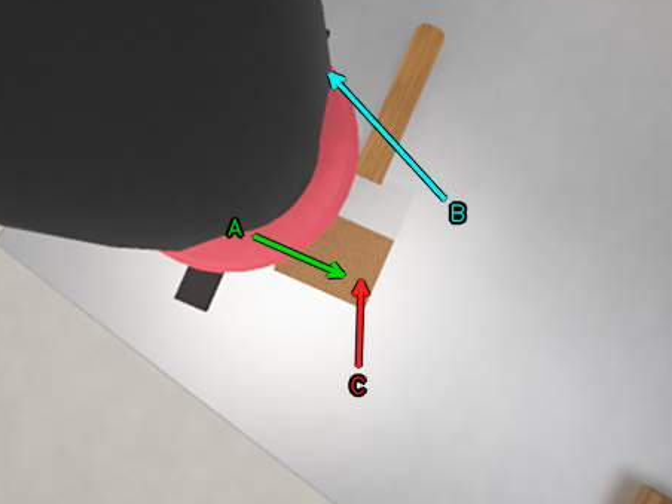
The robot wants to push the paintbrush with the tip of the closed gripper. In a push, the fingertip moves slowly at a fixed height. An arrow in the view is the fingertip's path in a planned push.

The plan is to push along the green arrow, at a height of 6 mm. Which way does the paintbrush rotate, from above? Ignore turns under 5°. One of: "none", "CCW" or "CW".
CCW
